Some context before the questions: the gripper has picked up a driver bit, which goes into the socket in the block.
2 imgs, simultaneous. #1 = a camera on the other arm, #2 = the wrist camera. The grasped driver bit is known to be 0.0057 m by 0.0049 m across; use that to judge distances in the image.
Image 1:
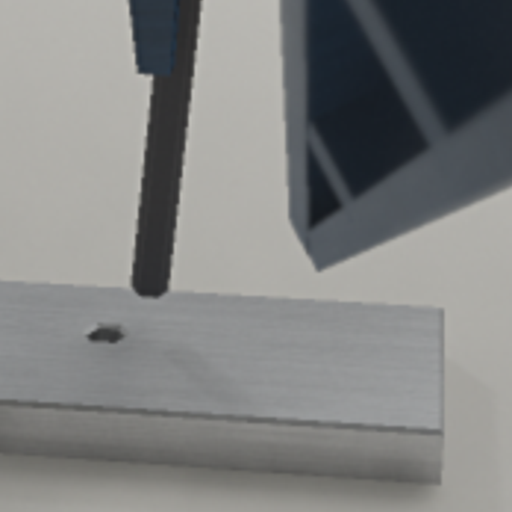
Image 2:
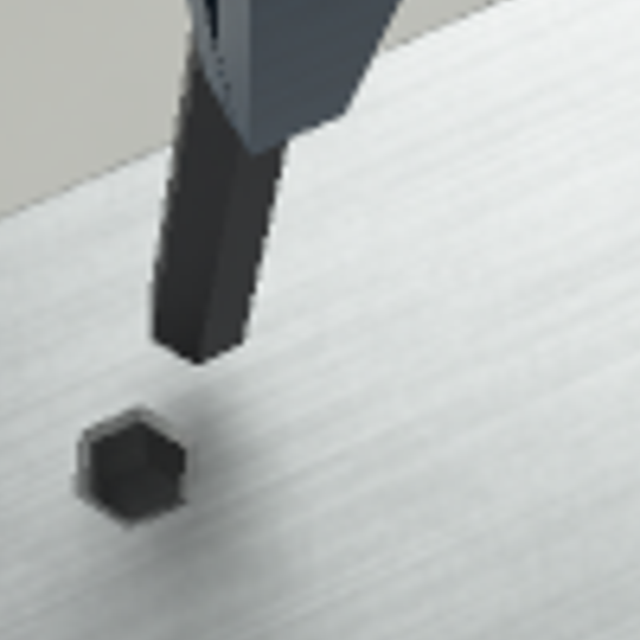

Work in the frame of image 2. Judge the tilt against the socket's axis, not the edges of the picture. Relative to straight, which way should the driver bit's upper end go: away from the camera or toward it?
Its upper end should go away from the camera.
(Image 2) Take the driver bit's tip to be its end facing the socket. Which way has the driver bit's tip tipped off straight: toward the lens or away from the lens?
Away from the lens, by 2°.
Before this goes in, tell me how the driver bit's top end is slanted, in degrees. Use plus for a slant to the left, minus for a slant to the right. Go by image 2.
-7°
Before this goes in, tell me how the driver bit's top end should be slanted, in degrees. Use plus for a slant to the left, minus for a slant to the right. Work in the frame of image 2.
+7°
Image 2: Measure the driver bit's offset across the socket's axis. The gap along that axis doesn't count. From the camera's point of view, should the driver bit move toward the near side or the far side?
Toward the near side.
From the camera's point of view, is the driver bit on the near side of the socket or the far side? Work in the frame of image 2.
The far side.
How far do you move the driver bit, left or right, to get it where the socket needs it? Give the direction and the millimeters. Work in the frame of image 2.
4 mm left
